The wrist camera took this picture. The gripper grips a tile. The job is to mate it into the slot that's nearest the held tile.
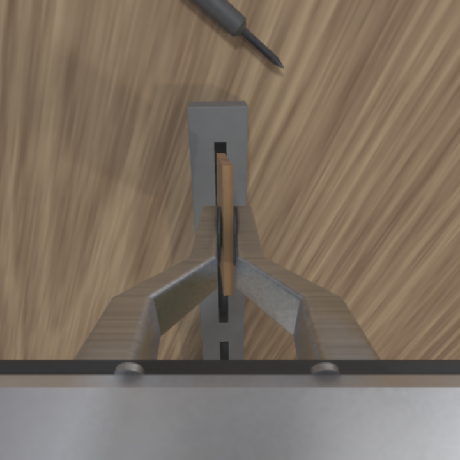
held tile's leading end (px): (221, 204)
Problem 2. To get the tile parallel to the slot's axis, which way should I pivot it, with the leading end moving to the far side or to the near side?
near side
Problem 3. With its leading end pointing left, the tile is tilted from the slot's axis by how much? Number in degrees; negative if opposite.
3
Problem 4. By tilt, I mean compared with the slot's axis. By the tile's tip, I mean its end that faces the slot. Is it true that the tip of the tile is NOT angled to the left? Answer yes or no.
no
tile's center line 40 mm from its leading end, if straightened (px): (222, 249)
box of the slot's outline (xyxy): [213, 142, 227, 232]
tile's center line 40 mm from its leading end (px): (227, 232)
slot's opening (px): (221, 190)
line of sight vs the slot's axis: 21 degrees
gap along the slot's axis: 17.1 mm
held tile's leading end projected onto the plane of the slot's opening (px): (221, 190)
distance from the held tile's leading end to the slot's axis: 0.3 mm
